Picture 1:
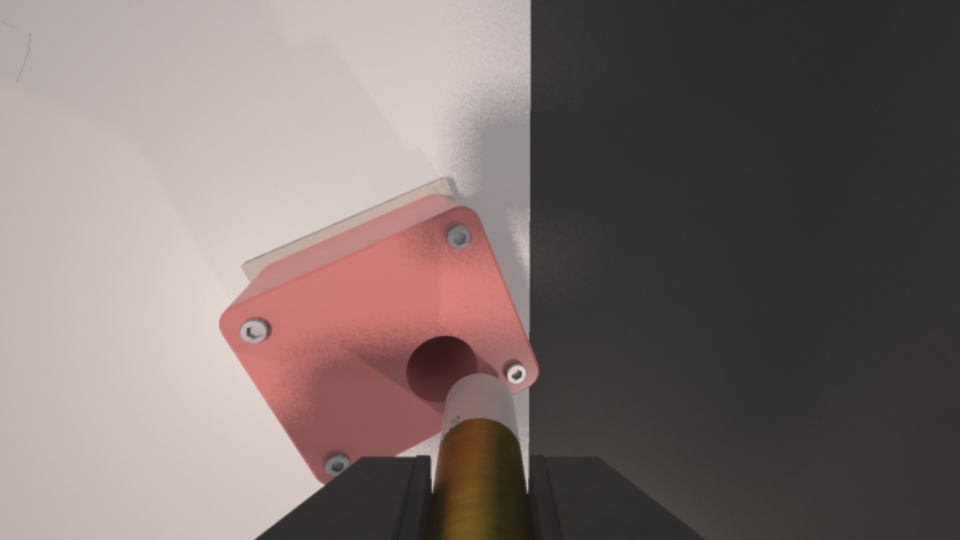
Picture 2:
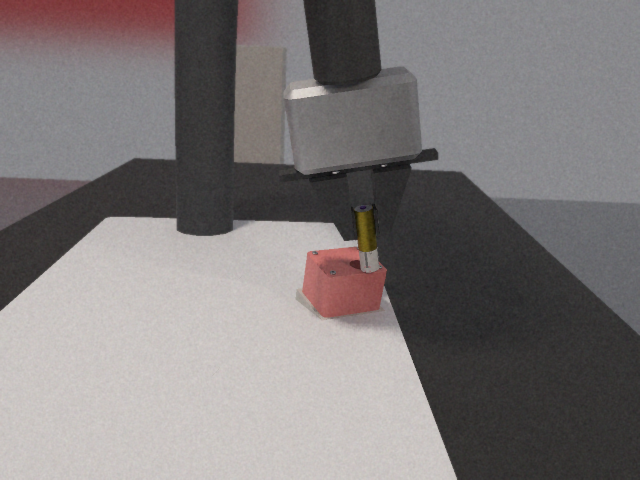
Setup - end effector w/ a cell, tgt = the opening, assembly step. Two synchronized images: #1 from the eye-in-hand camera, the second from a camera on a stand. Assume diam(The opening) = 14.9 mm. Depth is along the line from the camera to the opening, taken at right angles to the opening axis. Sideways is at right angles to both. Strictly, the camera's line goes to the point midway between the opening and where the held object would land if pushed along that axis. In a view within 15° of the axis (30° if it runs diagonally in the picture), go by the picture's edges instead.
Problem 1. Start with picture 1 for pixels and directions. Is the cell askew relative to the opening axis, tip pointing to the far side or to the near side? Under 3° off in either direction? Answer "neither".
far side
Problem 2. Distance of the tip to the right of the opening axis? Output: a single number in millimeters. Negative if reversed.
4.1
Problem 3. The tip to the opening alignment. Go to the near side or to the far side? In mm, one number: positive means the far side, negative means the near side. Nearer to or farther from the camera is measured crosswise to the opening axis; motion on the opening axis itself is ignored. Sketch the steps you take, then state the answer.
Picture 1: tip at [480, 404], opening at [442, 369]
Picture 2: tip at [370, 268], opening at [358, 264]
Let g be the gap along the axis, d the offset away from picture 1's camera, and s the offset to the right in picture 1
s ≈ 4.1 mm
In picture 1 it looks 9.7 mm out along the axis: 0.46 g + 0.88 d - 0.04 s = 9.7
In picture 2 it looks -1.3 mm out along the axis: 0.89 g - 0.39 d + 0.24 s = -1.3
Solving: g = 1.9 mm, d = 10.2 mm
Answer: -10.2
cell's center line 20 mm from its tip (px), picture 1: [480, 464]
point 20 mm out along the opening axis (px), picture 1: [463, 423]
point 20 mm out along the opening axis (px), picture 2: [362, 241]
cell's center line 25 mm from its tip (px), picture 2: [366, 238]
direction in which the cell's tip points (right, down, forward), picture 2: [0.13, 0.90, 0.41]
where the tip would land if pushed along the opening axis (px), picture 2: [369, 270]
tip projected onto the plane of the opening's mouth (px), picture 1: [477, 400]
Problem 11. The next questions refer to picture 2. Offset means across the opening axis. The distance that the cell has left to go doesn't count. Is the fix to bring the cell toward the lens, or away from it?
Away from the lens, 6.4 mm.
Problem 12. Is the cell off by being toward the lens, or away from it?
Toward the lens, 6.4 mm.
